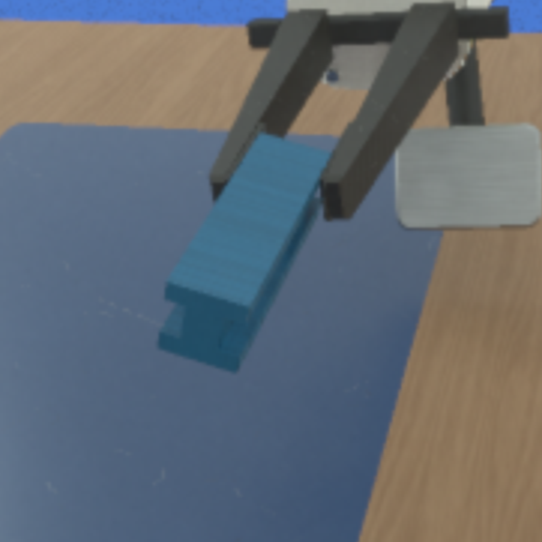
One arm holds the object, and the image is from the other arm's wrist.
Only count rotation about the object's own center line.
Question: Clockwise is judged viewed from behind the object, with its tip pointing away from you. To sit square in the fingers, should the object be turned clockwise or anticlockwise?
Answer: Clockwise
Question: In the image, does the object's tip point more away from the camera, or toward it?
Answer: Toward
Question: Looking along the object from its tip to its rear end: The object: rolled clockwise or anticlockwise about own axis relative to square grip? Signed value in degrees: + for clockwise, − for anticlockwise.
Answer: 18.0
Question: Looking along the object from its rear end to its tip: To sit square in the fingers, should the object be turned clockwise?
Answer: Yes
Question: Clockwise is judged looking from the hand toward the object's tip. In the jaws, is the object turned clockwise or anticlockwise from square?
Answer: Anticlockwise
